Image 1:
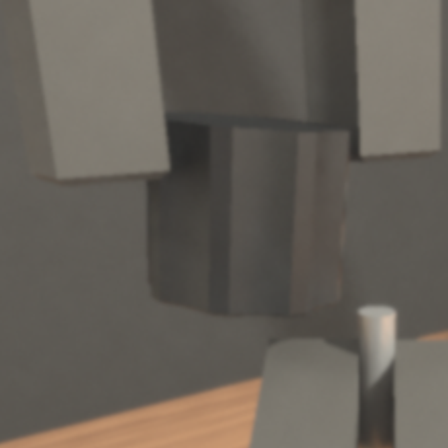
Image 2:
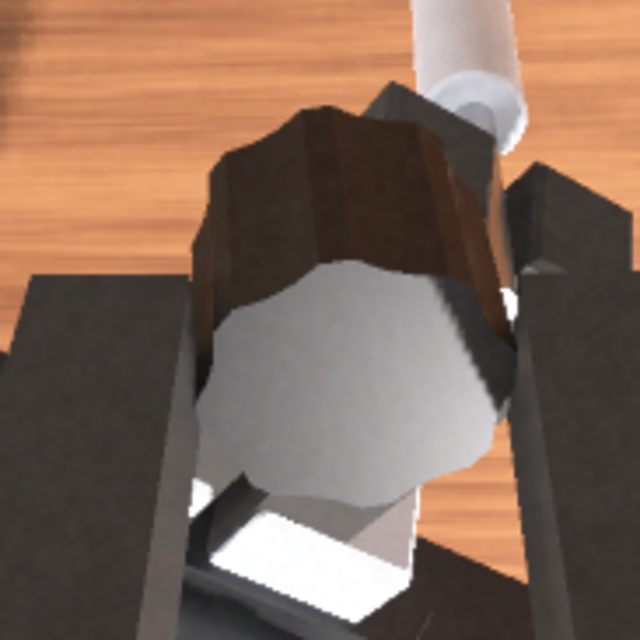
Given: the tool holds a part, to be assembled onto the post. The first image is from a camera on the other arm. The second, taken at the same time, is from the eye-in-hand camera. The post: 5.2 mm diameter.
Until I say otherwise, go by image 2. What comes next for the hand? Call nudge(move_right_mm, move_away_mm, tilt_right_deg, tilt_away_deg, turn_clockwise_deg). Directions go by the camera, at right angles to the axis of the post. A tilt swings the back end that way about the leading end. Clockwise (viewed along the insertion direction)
nudge(15.0, 12.2, -5, 0, 0)
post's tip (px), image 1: (376, 311)
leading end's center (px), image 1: (243, 292)
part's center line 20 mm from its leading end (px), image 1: (247, 148)
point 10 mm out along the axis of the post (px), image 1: (377, 242)
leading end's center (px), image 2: (335, 230)
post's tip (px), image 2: (492, 307)
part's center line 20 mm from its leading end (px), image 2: (354, 365)
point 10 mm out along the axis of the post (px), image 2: (499, 371)
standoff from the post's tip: 2.3 mm
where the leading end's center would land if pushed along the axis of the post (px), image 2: (335, 216)
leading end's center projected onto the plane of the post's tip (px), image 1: (244, 308)
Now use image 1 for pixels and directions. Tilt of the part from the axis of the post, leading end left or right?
left
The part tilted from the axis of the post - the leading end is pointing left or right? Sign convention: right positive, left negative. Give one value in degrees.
-5
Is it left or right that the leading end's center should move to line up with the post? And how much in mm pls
right, 19.1 mm
